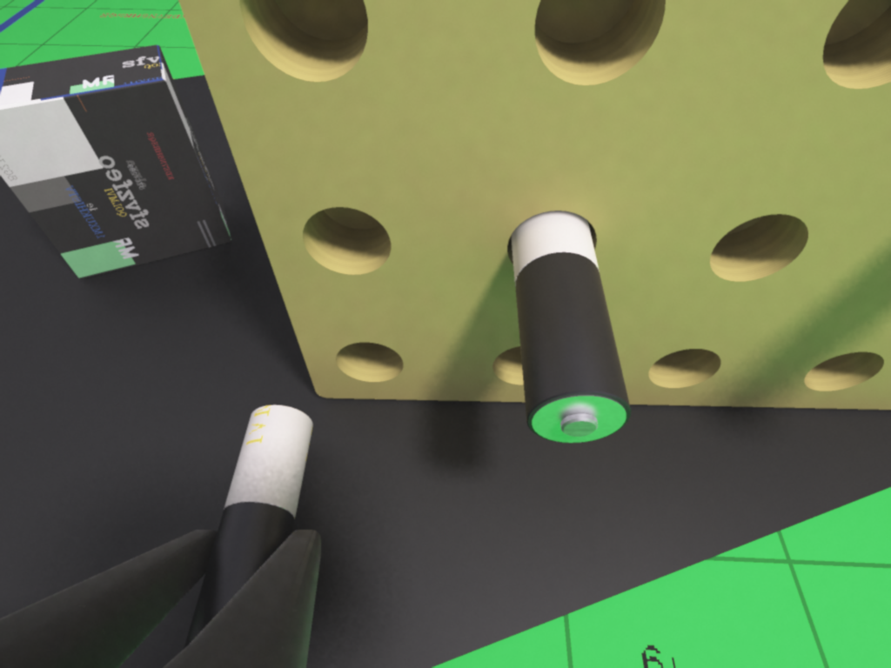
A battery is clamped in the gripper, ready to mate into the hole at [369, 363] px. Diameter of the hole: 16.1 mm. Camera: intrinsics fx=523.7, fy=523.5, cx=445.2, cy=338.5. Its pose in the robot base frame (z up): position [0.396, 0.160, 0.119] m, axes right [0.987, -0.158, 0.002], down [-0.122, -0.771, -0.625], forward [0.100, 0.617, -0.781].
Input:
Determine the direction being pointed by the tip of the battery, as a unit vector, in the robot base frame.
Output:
[0.16, 0.99, -0.03]
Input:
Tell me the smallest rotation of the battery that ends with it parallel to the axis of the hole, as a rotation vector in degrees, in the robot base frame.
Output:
[2, 0, -1]
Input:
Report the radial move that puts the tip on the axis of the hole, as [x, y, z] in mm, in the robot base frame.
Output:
[19.7, -3.6, 7.0]
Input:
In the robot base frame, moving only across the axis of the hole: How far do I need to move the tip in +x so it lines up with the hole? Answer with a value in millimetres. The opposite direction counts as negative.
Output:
19.7
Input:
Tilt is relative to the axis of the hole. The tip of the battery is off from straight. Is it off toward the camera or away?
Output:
away
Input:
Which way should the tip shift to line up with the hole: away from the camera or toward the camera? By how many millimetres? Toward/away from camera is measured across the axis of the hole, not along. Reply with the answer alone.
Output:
Toward, 12.2 mm
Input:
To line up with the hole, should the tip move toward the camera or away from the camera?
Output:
Toward
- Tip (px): (282, 420)
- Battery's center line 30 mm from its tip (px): (251, 550)
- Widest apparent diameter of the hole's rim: 68 px
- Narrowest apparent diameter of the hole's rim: 39 px
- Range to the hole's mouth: 12.7 cm
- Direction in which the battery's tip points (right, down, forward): [0.00, -0.76, 0.65]
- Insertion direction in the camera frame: [0.02, -0.78, 0.63]
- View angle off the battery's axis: 60 degrees
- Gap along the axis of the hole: 12.2 mm
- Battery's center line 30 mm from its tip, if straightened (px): (249, 552)
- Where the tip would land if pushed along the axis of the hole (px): (293, 377)
